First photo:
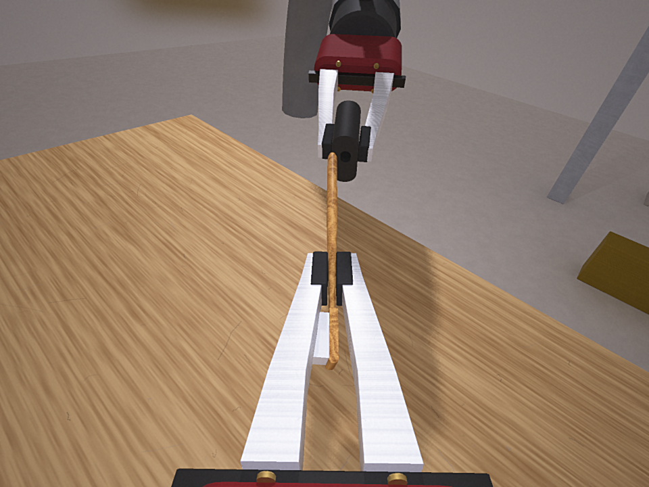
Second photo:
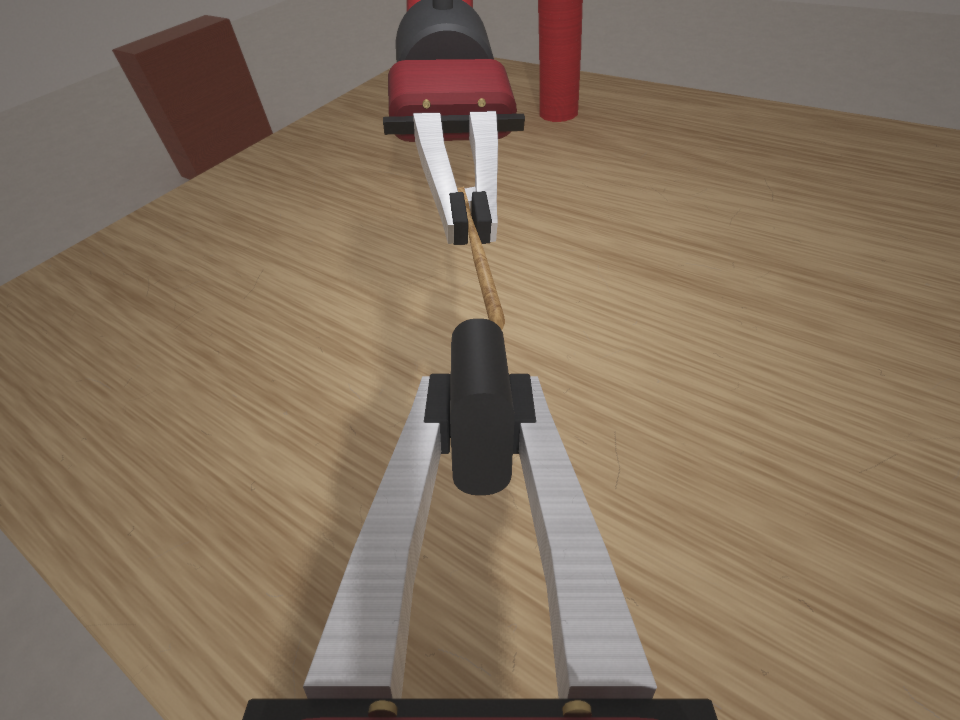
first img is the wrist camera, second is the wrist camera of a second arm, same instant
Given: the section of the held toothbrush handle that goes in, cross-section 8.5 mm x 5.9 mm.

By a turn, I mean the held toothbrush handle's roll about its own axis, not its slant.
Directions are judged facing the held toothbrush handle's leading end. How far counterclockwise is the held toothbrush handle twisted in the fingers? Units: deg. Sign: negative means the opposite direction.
10
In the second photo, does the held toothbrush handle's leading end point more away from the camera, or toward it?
toward
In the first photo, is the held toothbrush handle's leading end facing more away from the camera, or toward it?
away
